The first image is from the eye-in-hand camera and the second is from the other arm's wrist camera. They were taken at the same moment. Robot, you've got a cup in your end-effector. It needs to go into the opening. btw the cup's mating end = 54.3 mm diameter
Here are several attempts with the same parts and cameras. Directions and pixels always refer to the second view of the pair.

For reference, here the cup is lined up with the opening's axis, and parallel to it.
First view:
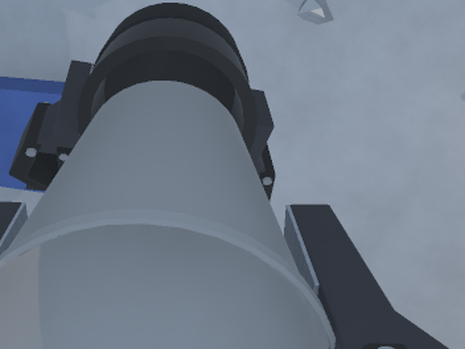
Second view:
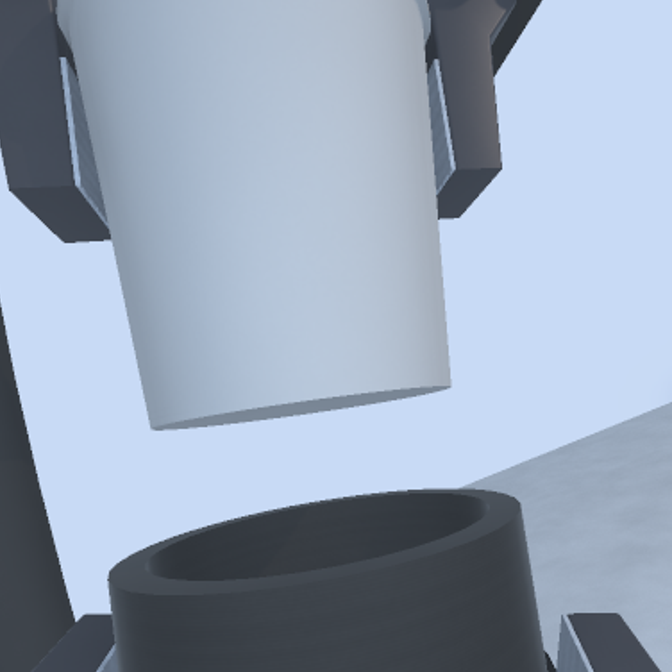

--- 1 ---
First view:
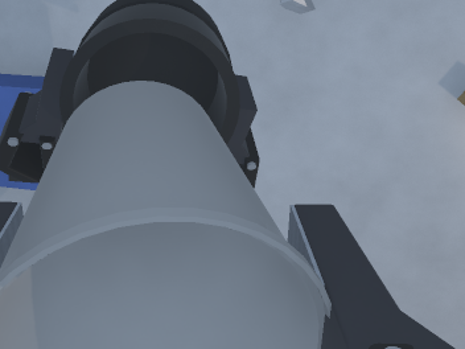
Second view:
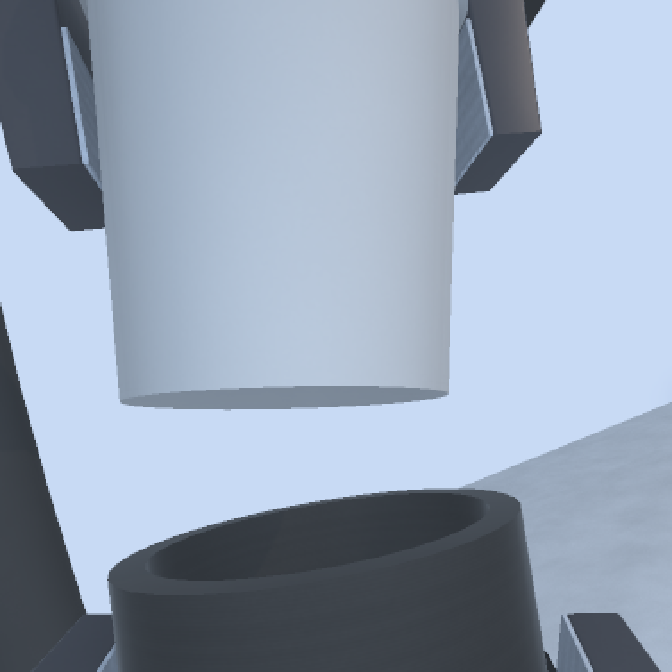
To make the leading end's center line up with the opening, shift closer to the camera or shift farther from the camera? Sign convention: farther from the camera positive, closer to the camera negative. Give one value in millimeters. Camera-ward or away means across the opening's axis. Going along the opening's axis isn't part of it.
7
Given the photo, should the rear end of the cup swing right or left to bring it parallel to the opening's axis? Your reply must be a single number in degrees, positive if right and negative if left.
-6.4
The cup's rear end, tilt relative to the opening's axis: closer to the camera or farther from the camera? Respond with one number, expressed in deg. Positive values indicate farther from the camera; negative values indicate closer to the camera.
0.3
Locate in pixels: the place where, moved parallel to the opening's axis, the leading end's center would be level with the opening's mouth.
(310, 534)

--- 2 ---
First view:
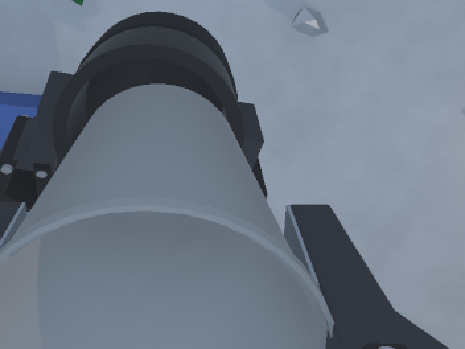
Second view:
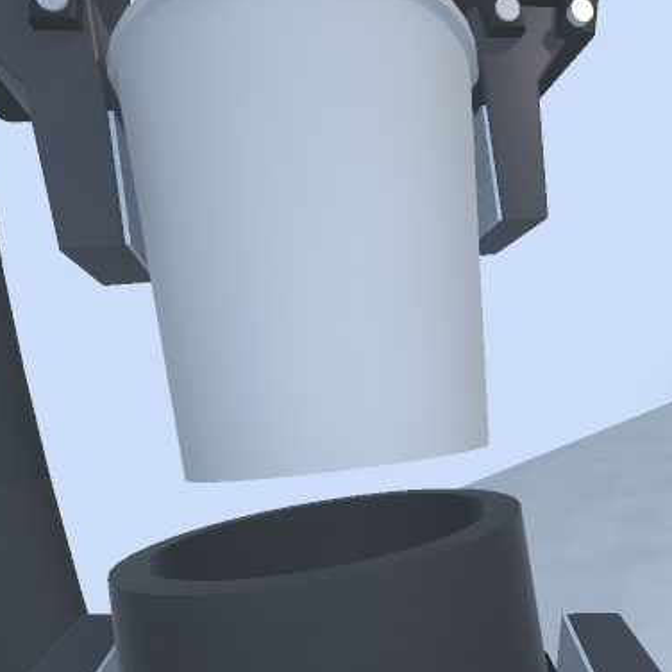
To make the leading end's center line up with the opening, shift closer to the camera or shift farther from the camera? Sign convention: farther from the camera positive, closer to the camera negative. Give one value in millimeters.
1
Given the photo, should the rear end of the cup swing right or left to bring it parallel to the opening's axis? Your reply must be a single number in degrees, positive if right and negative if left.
-1.9
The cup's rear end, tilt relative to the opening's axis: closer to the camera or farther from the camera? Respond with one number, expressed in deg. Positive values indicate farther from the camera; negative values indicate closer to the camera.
0.2
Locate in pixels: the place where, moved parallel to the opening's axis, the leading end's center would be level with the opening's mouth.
(349, 522)
